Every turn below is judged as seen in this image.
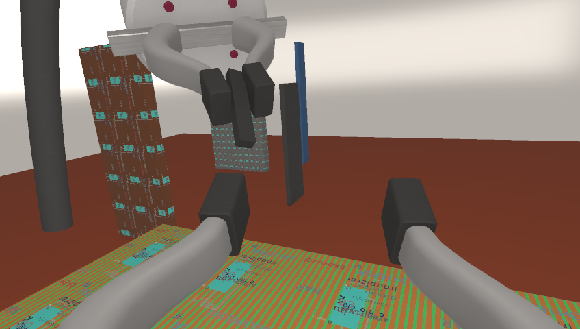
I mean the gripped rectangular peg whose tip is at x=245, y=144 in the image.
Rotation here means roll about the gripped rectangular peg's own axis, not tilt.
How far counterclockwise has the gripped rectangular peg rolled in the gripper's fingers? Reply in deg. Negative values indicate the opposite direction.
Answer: -20

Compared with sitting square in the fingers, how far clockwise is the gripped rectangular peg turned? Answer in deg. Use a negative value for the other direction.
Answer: +20
